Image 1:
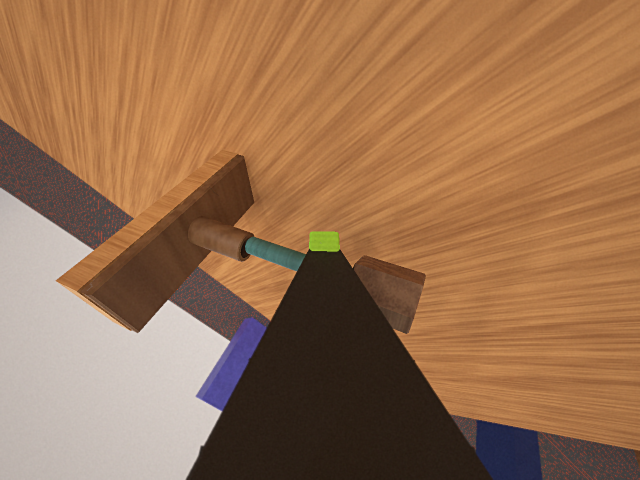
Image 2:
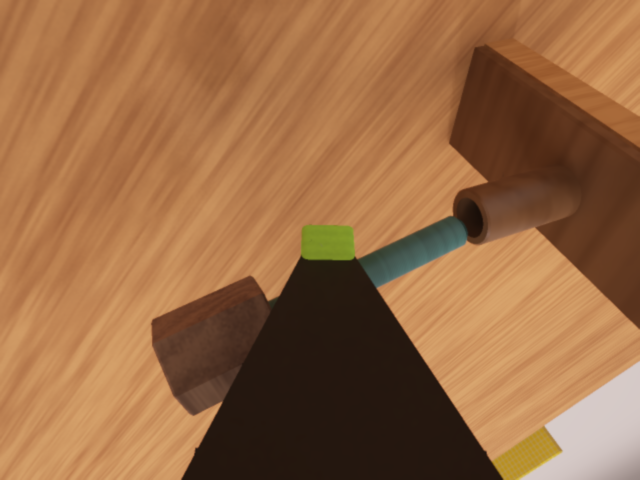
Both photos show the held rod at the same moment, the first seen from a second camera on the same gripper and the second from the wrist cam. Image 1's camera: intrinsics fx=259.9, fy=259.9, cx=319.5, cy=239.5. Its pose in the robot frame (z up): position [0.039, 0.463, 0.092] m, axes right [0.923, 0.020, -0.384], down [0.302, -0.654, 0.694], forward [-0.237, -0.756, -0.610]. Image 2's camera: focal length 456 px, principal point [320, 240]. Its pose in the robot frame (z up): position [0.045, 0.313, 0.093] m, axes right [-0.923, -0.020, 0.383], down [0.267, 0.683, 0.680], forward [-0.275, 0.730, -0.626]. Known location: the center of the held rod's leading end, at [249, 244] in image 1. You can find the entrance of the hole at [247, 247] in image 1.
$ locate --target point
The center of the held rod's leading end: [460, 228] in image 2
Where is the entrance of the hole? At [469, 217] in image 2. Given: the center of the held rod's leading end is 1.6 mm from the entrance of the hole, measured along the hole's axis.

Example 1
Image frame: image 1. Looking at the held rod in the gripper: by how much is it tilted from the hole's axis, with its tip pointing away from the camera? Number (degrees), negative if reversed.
8
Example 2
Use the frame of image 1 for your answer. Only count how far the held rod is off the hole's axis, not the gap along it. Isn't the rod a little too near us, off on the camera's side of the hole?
Yes
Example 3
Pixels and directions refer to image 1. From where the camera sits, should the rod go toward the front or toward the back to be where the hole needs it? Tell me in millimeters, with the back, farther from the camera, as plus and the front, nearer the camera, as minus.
+2.4 mm
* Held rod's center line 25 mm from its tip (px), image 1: [303, 263]
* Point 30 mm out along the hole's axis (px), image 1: [314, 271]
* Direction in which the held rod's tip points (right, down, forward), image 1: [-0.89, -0.27, 0.37]
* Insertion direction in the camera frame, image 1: [-0.92, -0.30, 0.24]
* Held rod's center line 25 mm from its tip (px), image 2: [360, 276]
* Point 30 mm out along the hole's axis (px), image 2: [341, 256]
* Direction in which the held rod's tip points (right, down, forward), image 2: [0.89, -0.40, 0.23]
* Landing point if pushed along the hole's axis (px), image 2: [466, 226]
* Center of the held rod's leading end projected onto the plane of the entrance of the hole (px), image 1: [245, 243]
